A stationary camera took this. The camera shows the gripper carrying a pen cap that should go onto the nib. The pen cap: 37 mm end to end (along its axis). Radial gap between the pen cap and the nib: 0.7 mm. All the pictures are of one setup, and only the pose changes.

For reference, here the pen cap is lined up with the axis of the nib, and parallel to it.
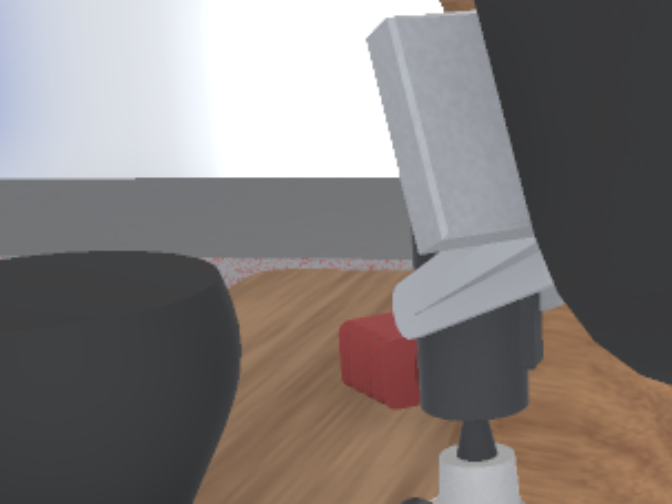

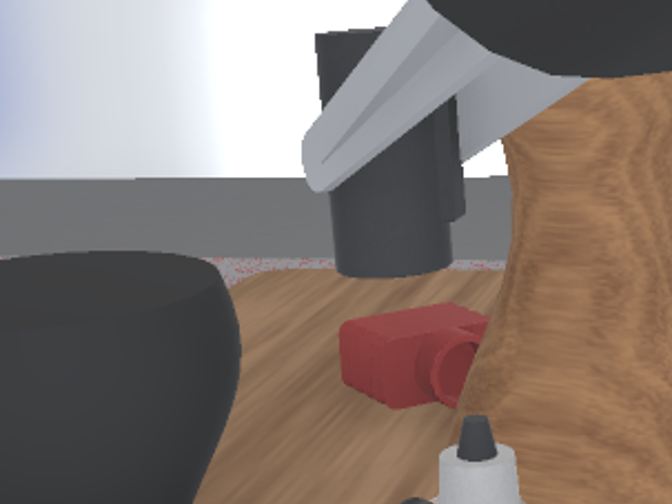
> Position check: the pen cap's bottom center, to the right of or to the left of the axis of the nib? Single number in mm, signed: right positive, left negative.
-12.1

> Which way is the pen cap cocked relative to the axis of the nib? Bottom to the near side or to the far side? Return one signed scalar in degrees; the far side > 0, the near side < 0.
-1
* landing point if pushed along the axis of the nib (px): x=404, y=443
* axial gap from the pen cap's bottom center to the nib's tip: 29.9 mm

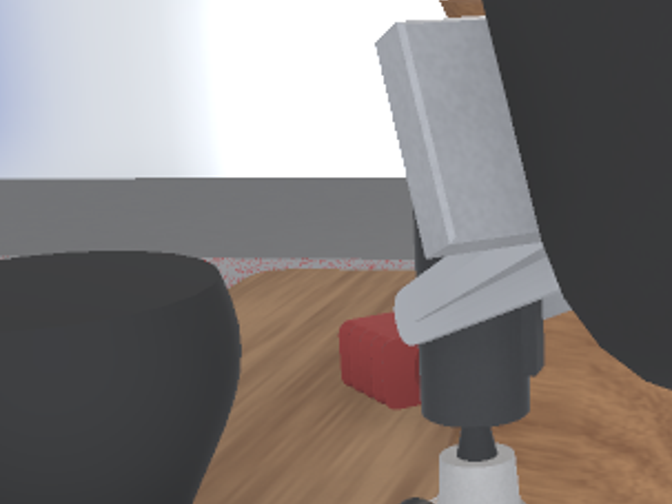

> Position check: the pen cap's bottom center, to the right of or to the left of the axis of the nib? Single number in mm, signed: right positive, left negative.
+0.1

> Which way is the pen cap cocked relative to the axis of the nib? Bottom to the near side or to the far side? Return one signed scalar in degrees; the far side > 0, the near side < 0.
0
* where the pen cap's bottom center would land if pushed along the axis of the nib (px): x=476, y=418
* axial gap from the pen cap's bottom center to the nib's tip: 1.4 mm

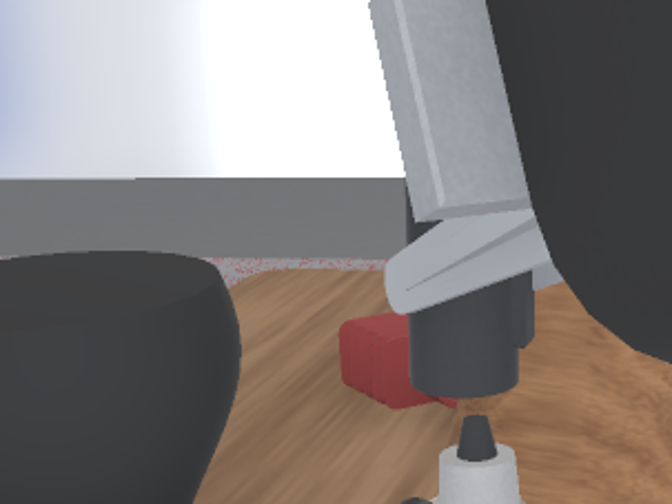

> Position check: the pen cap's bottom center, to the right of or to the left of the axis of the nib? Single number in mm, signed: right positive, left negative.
-1.7

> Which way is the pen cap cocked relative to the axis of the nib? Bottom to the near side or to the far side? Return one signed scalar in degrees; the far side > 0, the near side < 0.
+1
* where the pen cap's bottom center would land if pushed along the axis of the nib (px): x=465, y=417
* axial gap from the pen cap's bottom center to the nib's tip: 6.5 mm
